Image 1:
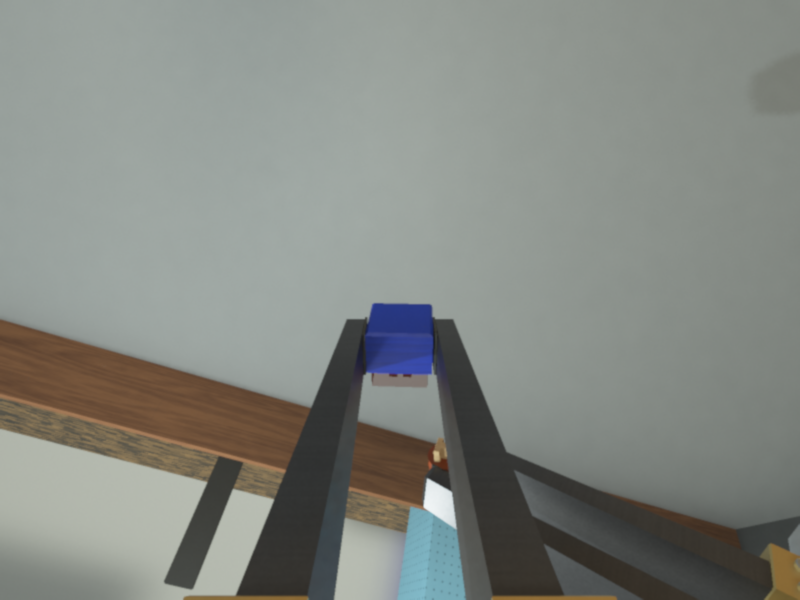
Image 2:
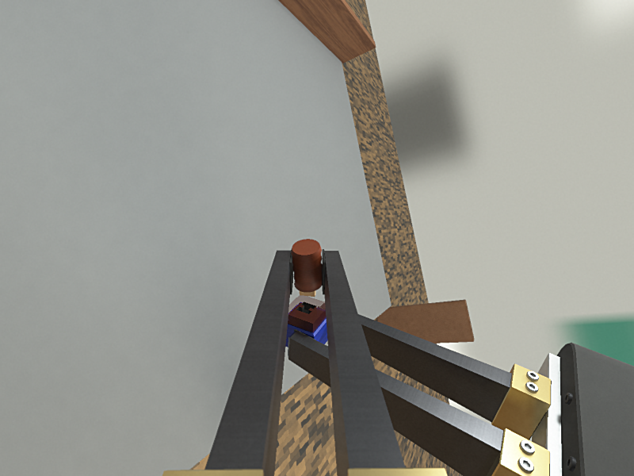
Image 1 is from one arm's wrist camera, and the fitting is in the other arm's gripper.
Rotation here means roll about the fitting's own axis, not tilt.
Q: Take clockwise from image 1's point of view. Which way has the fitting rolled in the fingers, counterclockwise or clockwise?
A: Counterclockwise
